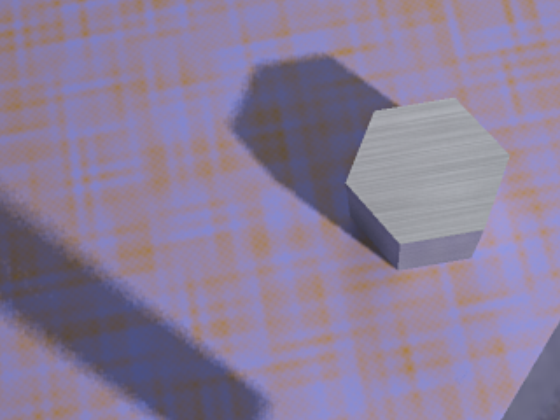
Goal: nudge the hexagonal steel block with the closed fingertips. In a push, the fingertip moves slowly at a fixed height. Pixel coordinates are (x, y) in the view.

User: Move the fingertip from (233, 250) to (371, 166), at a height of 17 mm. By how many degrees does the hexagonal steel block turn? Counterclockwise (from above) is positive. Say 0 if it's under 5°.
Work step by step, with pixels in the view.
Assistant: In the view, it goes mostly right.
The center of mass is at (425, 187). Projected to the push's height, it's at (426, 180).
The push's line passes above the center of mass.
Pushing right, above the center of mass, turns it clockwise.
Answer: -18
